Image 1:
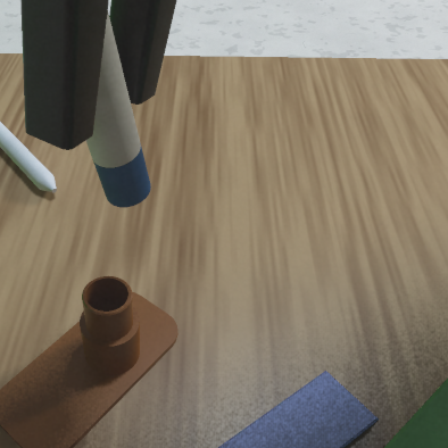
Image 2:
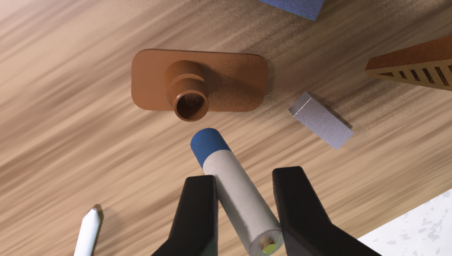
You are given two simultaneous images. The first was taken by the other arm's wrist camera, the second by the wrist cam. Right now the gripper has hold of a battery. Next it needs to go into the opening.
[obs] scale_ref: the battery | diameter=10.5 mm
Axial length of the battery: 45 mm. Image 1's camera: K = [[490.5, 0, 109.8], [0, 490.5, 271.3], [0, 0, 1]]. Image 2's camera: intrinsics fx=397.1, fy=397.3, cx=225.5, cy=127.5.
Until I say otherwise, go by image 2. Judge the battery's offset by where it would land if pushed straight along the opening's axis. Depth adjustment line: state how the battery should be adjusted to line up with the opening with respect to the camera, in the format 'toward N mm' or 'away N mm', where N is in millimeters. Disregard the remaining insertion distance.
away 8.7 mm
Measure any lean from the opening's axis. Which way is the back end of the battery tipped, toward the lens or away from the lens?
Away from the lens
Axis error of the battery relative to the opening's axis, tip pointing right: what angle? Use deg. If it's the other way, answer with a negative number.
-9
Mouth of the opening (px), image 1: [107, 294]
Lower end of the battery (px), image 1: [128, 191]
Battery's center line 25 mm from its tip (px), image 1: [100, 98]
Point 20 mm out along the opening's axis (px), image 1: [102, 247]
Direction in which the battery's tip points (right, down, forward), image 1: [0.24, 0.57, 0.78]
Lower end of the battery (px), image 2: [205, 140]
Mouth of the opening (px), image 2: [191, 106]
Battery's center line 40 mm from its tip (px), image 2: [260, 232]
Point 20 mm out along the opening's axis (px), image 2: [198, 129]
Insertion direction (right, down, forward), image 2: [-0.20, -0.49, 0.85]
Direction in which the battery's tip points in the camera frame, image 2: [-0.38, -0.54, 0.75]
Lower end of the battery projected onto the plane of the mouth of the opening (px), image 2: [189, 87]
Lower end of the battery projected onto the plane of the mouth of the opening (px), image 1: [132, 306]
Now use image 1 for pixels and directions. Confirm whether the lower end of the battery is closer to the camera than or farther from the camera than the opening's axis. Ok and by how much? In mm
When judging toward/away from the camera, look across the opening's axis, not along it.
Closer, 5.2 mm
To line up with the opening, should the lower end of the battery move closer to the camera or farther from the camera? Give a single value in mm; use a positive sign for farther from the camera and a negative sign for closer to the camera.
5.2
